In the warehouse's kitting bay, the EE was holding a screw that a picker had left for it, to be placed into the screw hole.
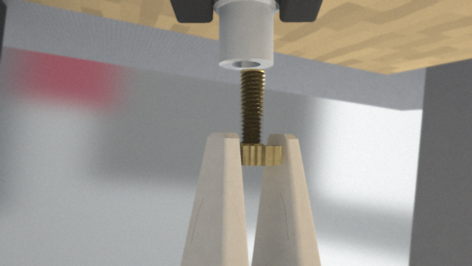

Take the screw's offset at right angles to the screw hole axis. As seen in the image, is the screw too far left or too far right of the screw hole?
Too far right
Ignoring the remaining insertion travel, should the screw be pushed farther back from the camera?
Yes.
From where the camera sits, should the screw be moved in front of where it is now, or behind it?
behind
